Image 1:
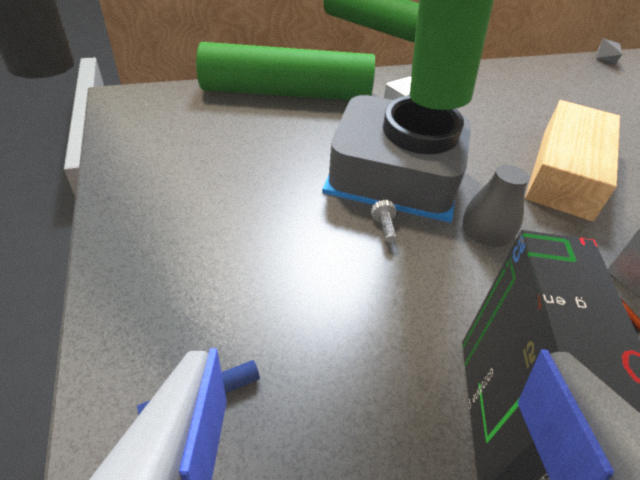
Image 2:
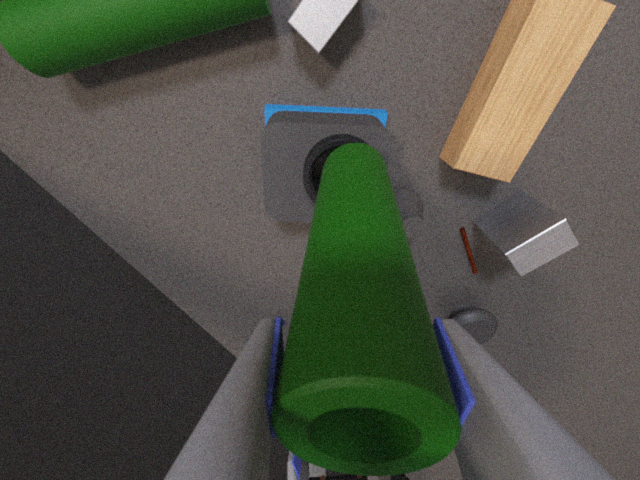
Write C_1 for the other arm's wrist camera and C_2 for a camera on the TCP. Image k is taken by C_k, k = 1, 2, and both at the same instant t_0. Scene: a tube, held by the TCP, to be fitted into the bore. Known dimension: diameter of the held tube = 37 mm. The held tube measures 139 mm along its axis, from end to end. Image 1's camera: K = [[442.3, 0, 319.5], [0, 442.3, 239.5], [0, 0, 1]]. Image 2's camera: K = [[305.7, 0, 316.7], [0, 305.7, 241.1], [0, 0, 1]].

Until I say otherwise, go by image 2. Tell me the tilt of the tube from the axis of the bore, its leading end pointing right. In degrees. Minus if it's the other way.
5

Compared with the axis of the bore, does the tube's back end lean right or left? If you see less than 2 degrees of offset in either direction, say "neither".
left
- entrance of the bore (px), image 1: (424,115)

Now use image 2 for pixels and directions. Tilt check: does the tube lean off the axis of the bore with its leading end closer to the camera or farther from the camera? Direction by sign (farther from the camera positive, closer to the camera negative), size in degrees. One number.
3

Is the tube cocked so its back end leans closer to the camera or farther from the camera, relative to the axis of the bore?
closer
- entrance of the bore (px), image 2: (341,178)
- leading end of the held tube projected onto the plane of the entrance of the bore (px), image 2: (352,167)

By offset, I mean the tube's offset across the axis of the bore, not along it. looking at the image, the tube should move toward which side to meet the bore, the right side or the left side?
the left side

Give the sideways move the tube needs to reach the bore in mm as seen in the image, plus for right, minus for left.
-7.8 mm
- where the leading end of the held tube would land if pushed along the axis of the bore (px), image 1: (435,111)
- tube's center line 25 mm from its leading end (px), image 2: (355,193)
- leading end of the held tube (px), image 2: (354,175)
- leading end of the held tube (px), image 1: (440,94)

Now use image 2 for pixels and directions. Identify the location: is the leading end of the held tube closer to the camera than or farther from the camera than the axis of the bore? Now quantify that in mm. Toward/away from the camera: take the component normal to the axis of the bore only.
5.3 mm closer
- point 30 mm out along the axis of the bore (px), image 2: (345,201)
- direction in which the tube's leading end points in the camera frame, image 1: [0.04, 0.71, 0.71]
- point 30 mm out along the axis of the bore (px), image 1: (436,68)
